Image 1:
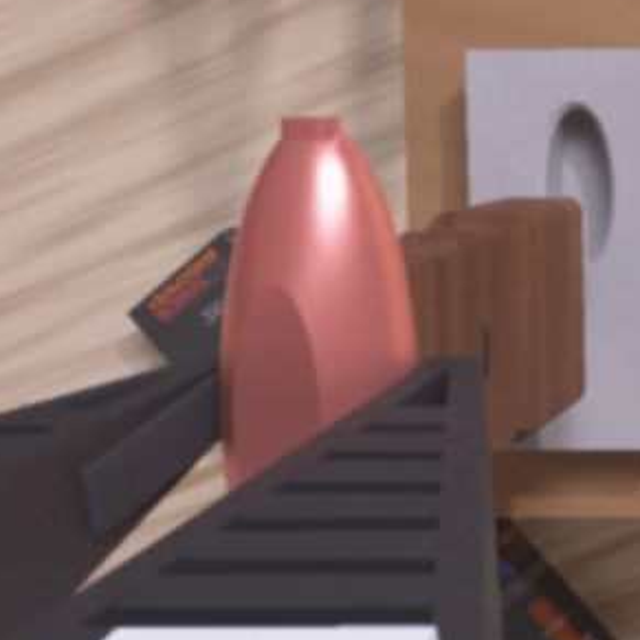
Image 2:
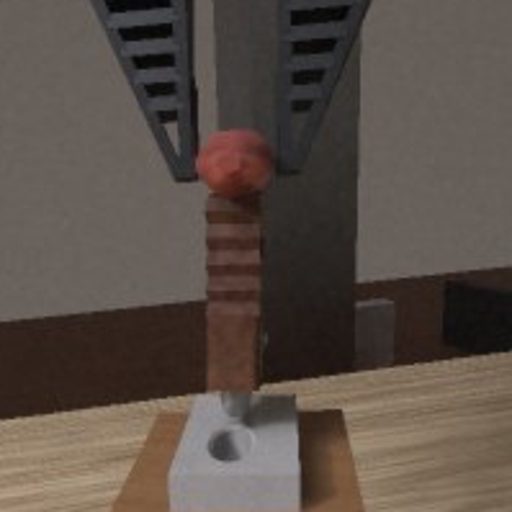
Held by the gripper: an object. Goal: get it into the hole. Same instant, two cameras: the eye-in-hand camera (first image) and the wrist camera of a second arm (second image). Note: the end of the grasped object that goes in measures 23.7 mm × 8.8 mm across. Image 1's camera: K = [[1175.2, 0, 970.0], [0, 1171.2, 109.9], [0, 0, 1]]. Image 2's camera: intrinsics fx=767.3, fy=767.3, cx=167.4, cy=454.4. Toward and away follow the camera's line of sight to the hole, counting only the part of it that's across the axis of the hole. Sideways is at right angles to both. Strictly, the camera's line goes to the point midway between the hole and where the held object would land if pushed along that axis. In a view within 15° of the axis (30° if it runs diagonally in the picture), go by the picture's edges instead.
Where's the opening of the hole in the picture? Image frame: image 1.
[575, 188]

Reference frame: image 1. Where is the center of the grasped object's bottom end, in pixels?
[563, 289]

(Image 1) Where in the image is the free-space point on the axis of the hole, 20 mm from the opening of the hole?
[525, 203]

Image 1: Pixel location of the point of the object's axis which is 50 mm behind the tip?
[382, 373]

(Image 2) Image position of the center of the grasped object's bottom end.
[236, 405]

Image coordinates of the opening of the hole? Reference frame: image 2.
[231, 442]

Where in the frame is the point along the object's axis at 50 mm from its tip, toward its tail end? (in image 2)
[236, 210]

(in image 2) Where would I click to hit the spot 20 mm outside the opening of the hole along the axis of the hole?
[228, 365]

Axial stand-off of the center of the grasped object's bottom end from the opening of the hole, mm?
5.0 mm

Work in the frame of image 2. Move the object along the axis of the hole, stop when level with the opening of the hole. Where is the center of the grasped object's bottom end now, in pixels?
[236, 423]

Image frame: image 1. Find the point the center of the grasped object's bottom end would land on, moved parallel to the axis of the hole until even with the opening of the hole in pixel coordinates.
[575, 283]

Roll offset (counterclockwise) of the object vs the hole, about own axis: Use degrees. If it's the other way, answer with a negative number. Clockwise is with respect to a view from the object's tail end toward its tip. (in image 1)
0.0

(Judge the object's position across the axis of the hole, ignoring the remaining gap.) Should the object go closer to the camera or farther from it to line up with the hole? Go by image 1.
Closer

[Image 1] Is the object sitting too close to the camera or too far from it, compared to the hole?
Too far

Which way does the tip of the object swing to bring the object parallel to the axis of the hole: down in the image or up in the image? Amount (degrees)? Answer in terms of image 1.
Up, 1.3°

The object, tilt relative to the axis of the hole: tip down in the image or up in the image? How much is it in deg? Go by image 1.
Down, 1.3°

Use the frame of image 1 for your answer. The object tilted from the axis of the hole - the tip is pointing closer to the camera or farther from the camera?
Closer

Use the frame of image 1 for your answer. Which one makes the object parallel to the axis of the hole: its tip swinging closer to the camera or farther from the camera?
Farther

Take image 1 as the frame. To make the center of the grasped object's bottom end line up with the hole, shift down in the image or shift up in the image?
Up

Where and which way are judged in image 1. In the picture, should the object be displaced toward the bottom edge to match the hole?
No
